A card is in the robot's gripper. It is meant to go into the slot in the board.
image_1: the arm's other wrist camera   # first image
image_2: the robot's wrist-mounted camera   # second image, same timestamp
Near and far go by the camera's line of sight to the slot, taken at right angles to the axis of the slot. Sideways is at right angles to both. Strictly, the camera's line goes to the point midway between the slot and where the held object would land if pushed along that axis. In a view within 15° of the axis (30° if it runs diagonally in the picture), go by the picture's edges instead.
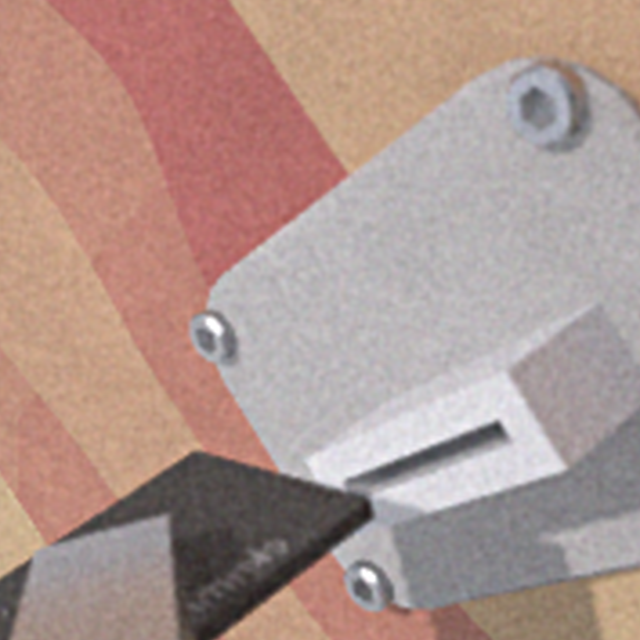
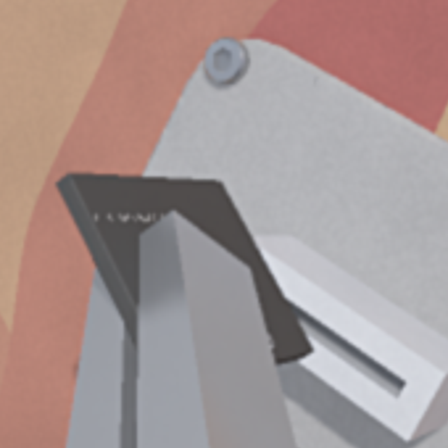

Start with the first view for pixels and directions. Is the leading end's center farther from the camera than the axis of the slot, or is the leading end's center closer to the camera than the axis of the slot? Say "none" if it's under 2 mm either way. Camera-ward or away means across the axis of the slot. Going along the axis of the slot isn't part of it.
Farther

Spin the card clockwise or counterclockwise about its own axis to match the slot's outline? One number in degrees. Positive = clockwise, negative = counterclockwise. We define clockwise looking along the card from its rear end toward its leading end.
-27

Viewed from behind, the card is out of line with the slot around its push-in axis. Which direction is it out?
Clockwise
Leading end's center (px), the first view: [280, 479]
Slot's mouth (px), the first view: [419, 463]
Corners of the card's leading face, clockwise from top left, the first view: [196, 448], [372, 496], [376, 516], [202, 465]
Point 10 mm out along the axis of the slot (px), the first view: [349, 517]
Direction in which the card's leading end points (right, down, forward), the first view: [0.74, -0.47, 0.48]
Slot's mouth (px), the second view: [322, 334]
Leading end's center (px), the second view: [261, 267]
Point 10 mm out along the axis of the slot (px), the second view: [287, 341]
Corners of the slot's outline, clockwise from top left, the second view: [253, 274], [407, 382], [397, 399], [245, 290]
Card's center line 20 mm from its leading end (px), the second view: [174, 274]
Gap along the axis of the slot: 9.2 mm
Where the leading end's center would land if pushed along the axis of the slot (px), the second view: [294, 265]
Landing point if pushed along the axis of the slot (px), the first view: [343, 434]
